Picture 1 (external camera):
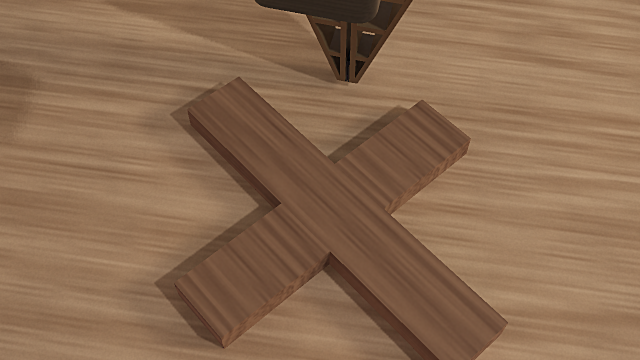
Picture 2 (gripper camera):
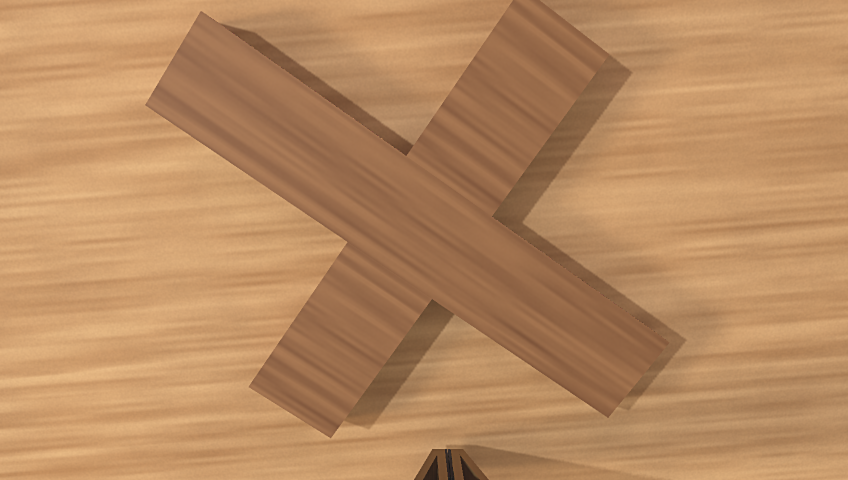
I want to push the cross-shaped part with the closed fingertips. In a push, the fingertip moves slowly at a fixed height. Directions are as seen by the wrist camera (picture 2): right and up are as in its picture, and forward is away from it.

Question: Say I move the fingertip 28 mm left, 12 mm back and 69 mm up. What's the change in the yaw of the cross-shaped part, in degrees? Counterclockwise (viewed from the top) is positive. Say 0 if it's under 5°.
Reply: -25
